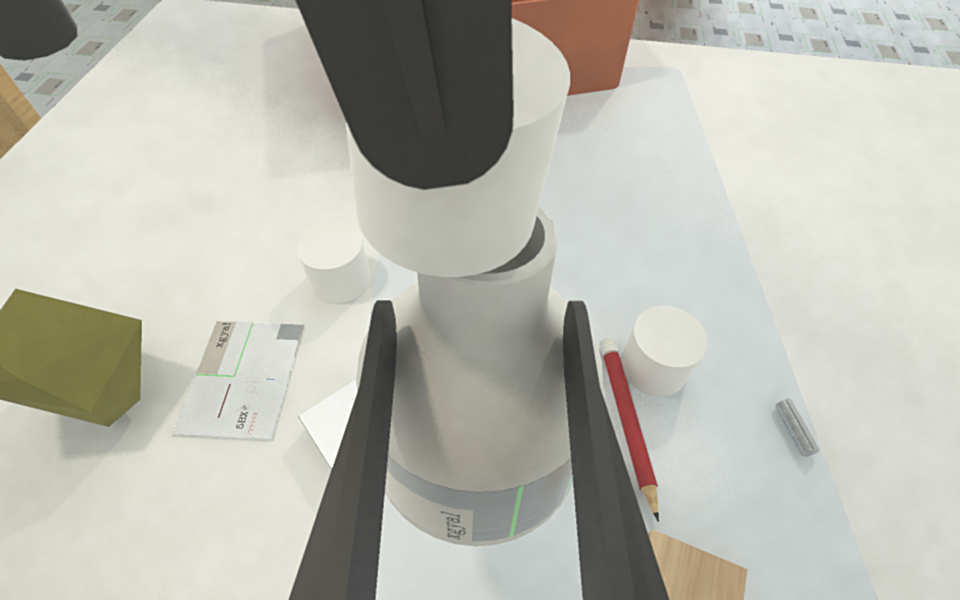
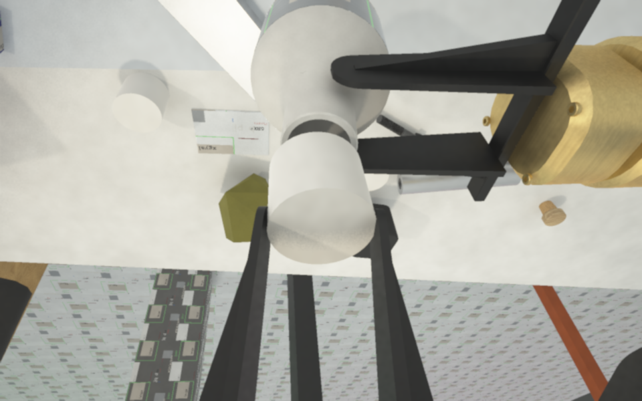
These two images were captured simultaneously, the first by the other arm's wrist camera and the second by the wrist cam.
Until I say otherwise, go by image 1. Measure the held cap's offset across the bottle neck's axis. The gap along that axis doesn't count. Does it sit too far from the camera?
Yes.

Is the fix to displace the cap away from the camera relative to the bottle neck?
No

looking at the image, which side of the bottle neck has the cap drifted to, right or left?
left

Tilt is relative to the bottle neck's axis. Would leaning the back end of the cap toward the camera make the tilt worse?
Yes

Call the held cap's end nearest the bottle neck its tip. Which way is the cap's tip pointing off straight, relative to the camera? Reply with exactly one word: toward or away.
away

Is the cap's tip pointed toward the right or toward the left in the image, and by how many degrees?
Toward the left, 4°

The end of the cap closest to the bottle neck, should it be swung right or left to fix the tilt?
It should be swung right.

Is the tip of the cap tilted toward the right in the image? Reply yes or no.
no
